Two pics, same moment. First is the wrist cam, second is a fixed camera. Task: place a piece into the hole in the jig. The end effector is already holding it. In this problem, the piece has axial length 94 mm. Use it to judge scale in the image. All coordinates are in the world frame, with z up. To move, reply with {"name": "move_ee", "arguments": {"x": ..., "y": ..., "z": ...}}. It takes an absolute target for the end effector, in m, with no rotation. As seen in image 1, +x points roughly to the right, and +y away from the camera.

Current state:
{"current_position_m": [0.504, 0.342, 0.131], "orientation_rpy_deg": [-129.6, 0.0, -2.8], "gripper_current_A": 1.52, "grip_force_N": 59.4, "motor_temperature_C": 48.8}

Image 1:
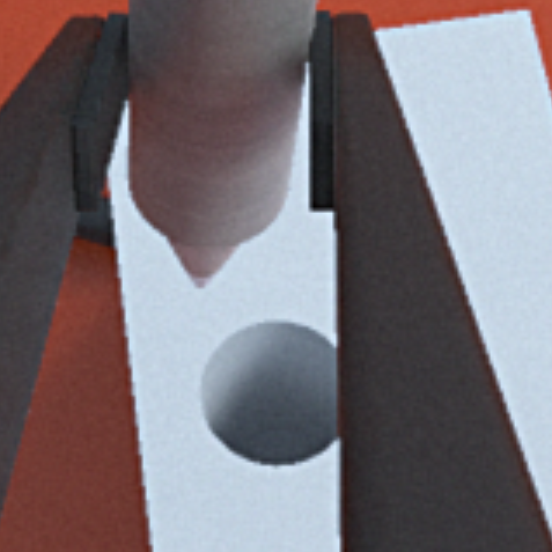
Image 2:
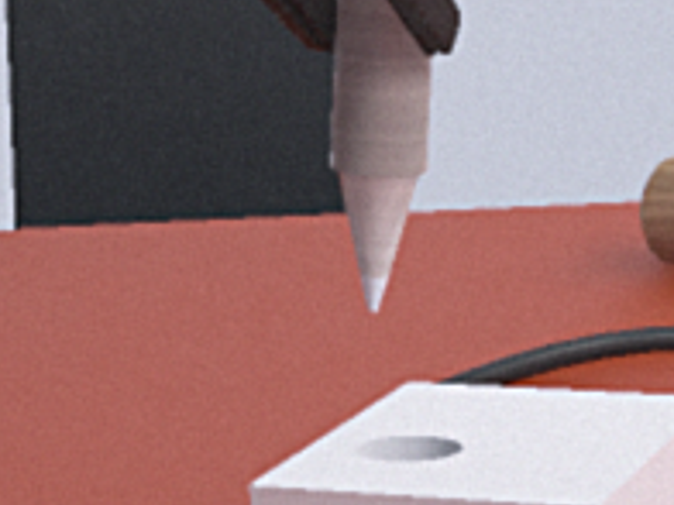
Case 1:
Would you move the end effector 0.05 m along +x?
{"name": "move_ee", "arguments": {"x": 0.554, "y": 0.342, "z": 0.131}}
